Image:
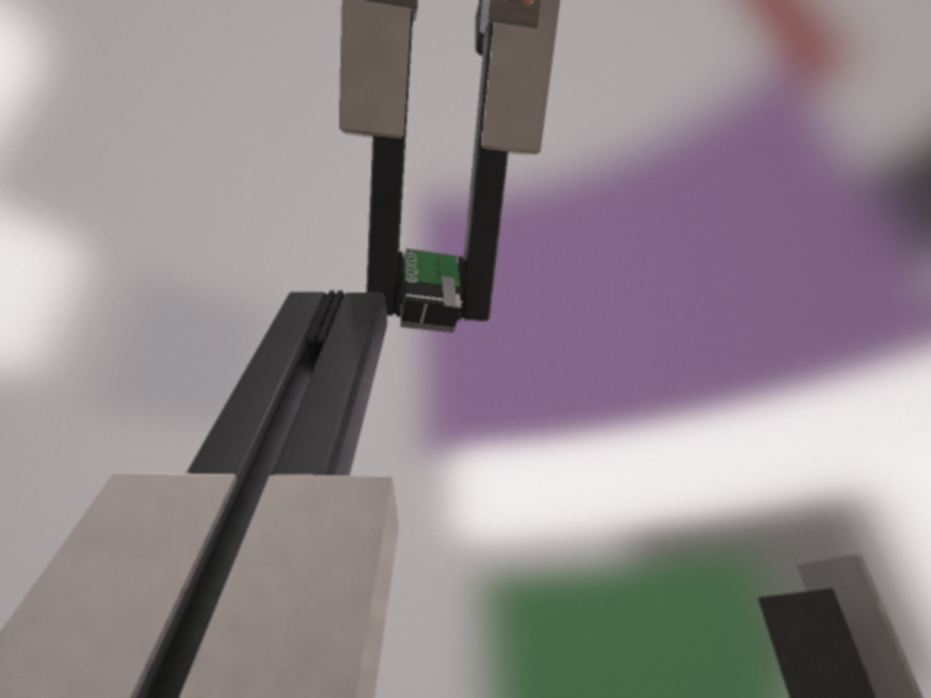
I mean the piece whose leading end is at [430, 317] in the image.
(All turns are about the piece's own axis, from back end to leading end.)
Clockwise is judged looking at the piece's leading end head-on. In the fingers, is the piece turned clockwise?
Yes
